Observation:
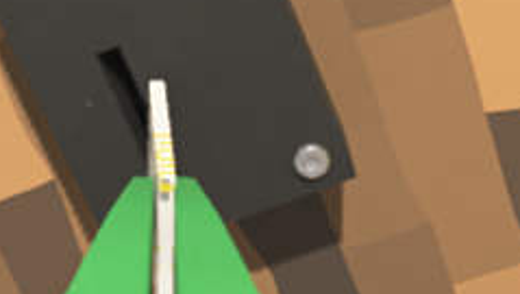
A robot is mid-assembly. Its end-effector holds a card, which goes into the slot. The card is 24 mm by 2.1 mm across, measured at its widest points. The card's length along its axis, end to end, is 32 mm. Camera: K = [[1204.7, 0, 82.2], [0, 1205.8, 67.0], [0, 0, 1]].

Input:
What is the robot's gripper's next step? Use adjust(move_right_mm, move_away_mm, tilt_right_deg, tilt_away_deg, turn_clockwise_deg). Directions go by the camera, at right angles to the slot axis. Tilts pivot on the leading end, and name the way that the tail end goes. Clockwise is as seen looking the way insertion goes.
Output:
adjust(-3.0, -3.7, -5, -2, -24)
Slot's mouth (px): (140, 123)
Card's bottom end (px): (156, 151)
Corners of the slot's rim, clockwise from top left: (96, 56), (118, 47), (183, 188), (161, 196)
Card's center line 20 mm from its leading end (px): (161, 213)
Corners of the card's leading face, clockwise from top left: (149, 81), (163, 80), (162, 219), (149, 219)
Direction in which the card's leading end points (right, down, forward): [0.02, -0.37, 0.93]
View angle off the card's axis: 26 degrees
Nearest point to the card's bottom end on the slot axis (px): (139, 127)
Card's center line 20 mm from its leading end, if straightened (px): (150, 207)
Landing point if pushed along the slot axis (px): (156, 147)
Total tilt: 6 degrees
